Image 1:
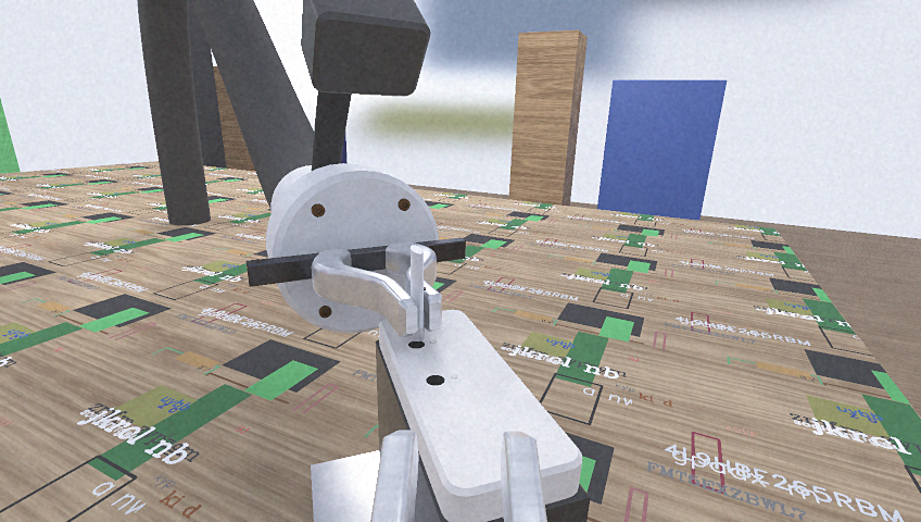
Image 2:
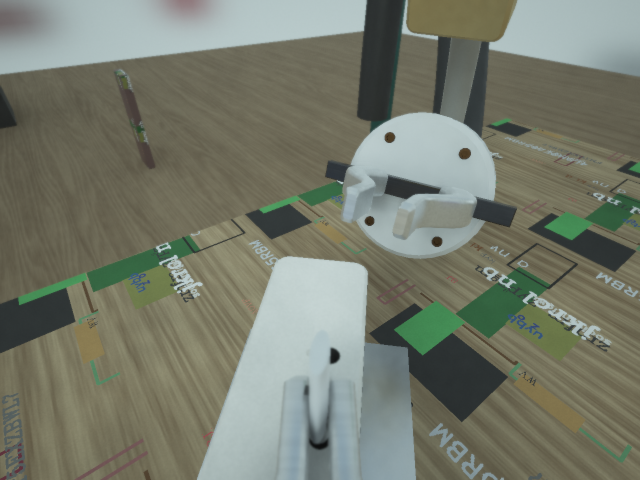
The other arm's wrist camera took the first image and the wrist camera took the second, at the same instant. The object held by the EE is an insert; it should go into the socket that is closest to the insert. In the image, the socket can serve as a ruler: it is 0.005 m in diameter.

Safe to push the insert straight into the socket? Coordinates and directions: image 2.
Yes. It's lined up and straight, so guide it straight in.
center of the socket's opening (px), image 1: [416, 344]
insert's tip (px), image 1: [417, 338]
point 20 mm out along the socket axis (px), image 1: [416, 283]
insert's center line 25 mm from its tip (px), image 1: [416, 260]
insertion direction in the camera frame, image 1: [-0.03, 0.95, 0.31]
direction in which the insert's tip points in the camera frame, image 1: [-0.03, 0.95, 0.31]
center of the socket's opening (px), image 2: [319, 437]
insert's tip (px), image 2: [318, 432]
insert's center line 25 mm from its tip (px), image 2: [319, 363]
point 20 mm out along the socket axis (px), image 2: [320, 386]
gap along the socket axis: 0.21 cm
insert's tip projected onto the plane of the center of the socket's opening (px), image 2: [318, 437]
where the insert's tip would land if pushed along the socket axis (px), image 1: [417, 344]
